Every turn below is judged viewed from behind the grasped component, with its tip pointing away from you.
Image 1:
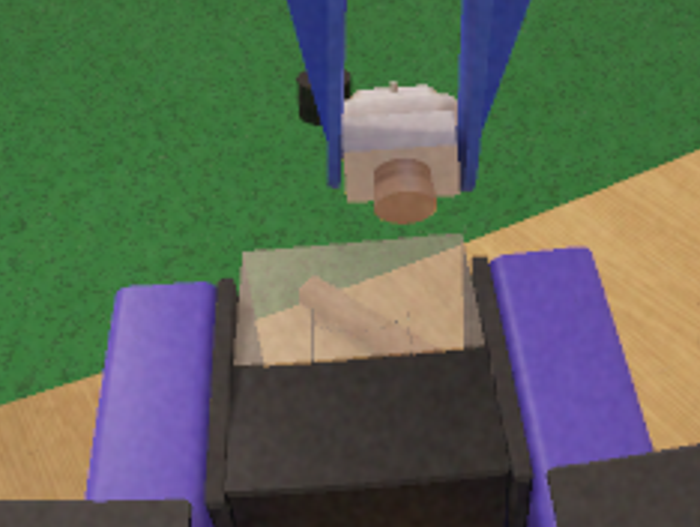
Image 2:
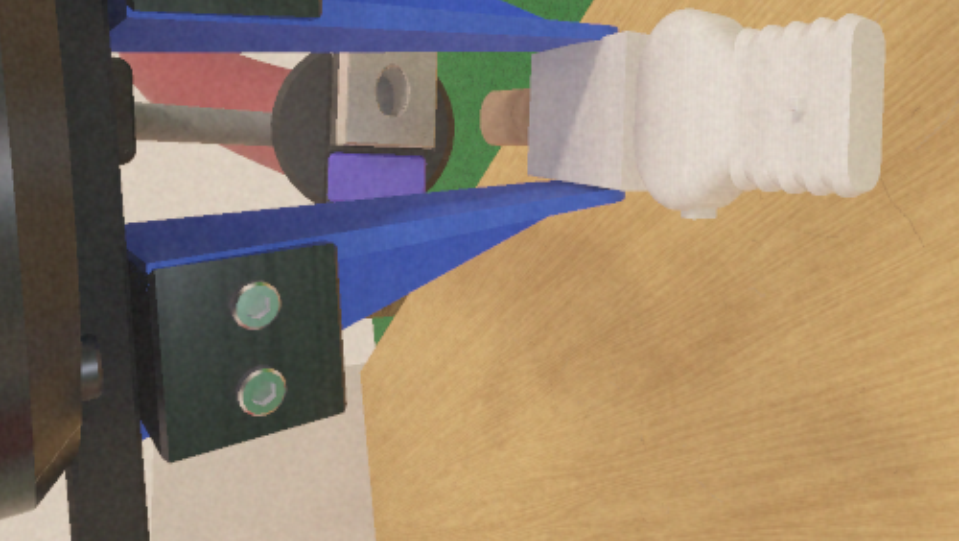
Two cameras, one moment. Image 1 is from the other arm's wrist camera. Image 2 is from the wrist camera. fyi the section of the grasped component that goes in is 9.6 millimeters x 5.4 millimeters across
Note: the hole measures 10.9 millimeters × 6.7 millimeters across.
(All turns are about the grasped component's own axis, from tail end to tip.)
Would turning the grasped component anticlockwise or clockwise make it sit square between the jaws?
Anticlockwise
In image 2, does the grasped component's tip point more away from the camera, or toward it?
Away
